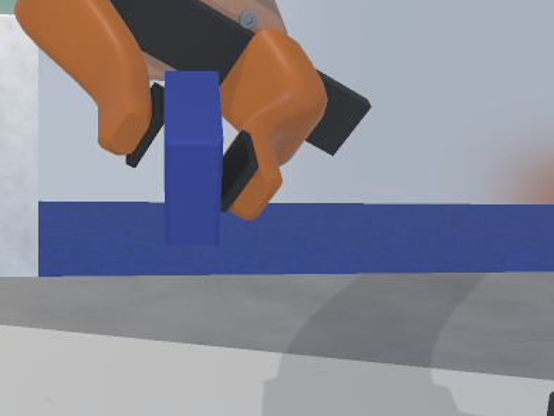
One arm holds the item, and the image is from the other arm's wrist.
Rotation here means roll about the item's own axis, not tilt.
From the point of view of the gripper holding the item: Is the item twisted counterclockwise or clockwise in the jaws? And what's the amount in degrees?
Clockwise, 31 degrees
